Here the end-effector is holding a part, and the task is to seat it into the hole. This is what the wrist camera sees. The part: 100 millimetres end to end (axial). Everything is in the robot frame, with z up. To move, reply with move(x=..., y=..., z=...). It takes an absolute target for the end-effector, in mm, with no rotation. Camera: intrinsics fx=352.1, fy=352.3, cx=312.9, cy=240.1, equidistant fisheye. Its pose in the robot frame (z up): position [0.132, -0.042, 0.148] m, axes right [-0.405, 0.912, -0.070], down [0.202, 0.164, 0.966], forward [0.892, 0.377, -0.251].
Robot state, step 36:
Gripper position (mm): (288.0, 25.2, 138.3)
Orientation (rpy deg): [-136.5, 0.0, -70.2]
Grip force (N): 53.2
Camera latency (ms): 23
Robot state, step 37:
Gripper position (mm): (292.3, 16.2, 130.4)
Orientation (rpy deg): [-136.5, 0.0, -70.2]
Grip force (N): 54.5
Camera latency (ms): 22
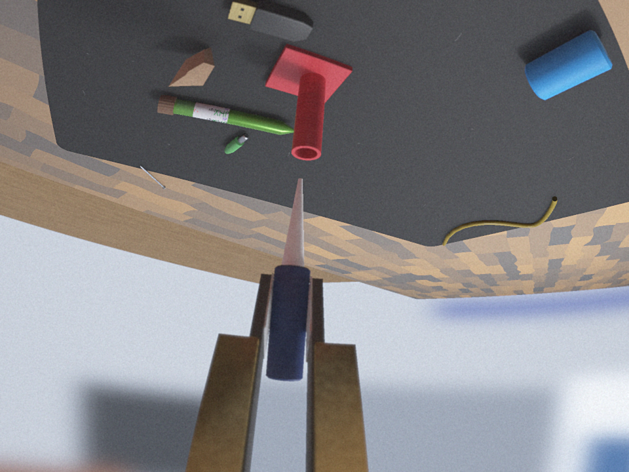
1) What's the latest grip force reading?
54.5 N

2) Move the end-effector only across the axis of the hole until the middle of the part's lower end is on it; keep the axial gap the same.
move(x=293.0, y=18.4, z=130.4)

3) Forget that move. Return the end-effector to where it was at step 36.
move(x=288.0, y=25.2, z=138.3)
